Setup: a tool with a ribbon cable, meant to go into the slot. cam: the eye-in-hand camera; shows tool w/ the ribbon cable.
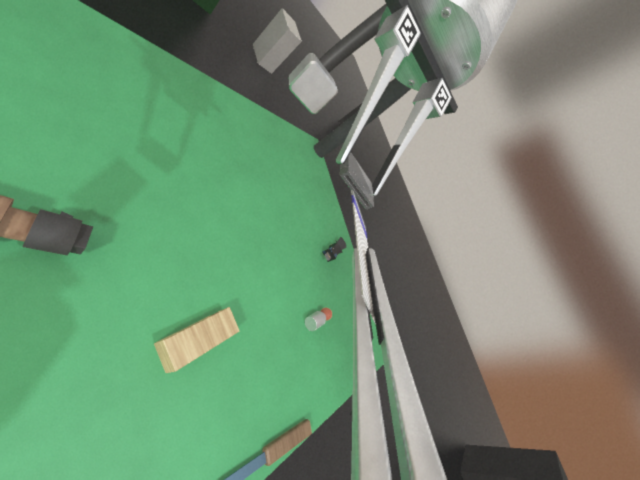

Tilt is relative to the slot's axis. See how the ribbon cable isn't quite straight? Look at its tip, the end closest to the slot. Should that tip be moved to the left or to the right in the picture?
Right
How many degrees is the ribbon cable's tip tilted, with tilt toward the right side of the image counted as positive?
-3°
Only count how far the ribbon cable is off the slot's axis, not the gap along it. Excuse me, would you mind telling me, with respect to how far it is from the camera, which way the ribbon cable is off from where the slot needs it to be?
Too near the camera
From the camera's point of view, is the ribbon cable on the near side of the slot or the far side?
The near side.
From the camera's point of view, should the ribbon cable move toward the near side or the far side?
Toward the far side.
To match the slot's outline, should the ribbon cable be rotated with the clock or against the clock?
against
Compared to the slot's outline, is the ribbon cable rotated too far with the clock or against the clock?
with
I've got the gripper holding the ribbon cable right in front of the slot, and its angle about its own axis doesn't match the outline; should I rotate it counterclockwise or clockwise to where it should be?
Rotate it 15° counterclockwise.
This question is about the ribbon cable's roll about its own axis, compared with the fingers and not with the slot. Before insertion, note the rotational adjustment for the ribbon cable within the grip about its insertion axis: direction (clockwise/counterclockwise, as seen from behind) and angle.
Clockwise, 23°
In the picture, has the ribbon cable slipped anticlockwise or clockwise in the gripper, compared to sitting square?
anticlockwise
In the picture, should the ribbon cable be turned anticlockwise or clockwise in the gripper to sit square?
clockwise
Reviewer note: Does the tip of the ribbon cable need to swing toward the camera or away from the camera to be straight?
The tip needs to swing 3° toward the camera.
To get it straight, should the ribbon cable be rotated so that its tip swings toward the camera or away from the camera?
Toward the camera
